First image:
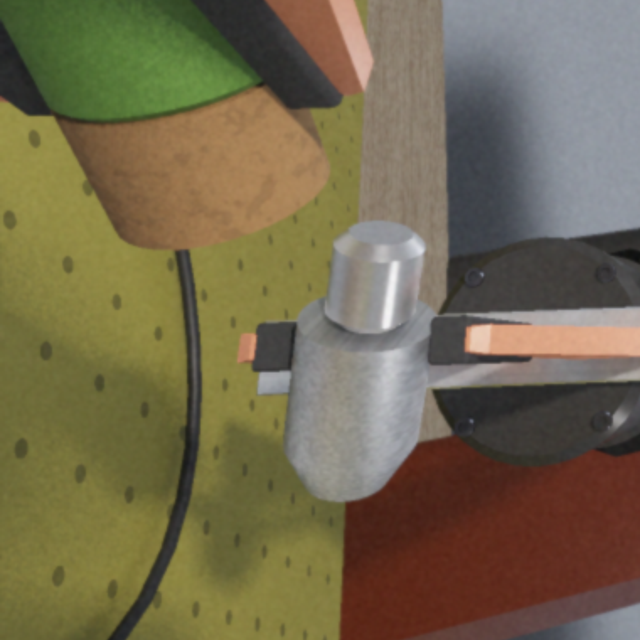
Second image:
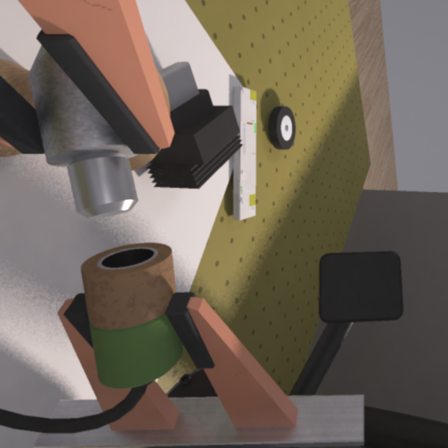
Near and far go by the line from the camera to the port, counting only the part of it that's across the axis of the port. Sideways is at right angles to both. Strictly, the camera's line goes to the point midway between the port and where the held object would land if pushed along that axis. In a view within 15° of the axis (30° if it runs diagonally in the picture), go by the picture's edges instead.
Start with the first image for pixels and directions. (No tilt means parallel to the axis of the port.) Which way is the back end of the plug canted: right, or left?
It's canted left.

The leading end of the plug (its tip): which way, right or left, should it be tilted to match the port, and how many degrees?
Left, 22°

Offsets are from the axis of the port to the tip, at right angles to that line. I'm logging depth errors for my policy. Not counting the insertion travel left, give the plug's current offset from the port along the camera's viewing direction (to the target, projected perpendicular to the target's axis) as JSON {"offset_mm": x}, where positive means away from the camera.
{"offset_mm": 8.9}

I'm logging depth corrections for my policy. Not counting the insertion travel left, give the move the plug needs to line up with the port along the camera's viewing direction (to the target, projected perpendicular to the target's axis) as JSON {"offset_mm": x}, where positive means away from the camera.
{"offset_mm": -8.9}

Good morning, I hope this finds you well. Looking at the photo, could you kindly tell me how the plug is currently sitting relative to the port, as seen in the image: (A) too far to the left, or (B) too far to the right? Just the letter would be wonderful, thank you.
B

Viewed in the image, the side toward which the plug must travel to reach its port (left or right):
Left

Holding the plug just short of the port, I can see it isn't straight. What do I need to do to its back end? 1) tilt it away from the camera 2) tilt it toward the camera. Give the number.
1

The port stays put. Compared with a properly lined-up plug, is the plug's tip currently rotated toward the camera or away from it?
The tip is rotated 5° away from the camera.

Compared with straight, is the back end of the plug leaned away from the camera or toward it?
Toward the camera
